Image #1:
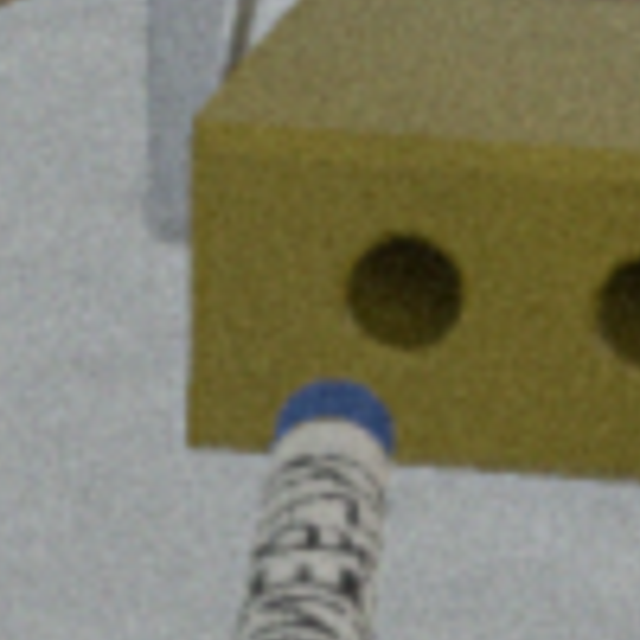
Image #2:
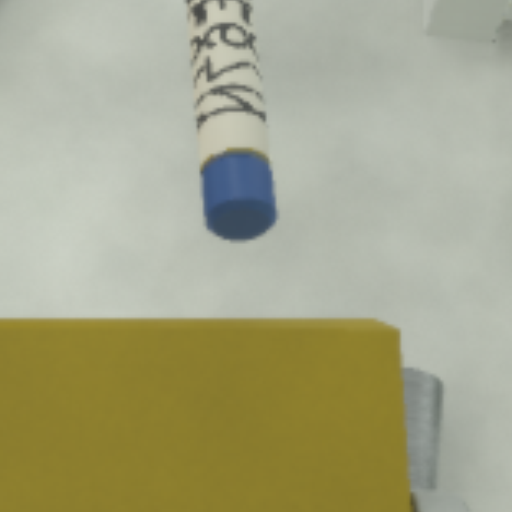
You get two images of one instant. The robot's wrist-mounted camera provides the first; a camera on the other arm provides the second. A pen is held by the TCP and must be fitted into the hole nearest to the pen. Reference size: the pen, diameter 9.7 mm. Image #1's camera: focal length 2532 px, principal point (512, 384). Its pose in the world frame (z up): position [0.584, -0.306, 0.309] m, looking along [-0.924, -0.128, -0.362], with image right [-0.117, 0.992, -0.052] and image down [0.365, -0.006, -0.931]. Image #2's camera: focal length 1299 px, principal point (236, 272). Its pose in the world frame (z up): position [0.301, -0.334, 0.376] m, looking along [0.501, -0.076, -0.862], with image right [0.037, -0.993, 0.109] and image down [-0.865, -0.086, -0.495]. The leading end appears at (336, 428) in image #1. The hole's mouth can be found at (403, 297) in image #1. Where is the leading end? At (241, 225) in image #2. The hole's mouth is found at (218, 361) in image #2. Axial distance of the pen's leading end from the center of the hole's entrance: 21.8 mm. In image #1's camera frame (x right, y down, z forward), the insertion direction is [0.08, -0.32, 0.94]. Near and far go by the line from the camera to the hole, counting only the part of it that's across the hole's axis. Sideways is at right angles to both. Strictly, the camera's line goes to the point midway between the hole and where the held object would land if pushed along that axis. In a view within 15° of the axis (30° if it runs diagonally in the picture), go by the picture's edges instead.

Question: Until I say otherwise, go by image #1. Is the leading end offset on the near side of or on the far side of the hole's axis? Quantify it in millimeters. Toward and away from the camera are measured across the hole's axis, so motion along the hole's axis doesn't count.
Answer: 5.7 mm to the far side
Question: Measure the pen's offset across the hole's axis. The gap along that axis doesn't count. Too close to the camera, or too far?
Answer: Too far.
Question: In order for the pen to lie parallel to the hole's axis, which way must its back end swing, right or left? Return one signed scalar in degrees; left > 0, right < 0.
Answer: +5.8
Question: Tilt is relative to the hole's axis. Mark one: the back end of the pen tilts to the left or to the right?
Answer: right
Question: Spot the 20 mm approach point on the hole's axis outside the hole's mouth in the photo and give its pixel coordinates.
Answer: (375, 367)
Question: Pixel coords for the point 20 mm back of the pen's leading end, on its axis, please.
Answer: (319, 537)
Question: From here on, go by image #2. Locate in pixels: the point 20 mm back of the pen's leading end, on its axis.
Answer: (229, 107)
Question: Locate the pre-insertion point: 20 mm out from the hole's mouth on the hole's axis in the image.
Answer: (219, 218)
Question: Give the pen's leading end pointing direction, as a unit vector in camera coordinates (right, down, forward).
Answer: [0.08, 0.85, -0.52]
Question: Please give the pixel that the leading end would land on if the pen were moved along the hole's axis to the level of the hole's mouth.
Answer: (242, 377)
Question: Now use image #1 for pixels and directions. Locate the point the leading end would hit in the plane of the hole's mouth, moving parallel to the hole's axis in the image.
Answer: (370, 347)
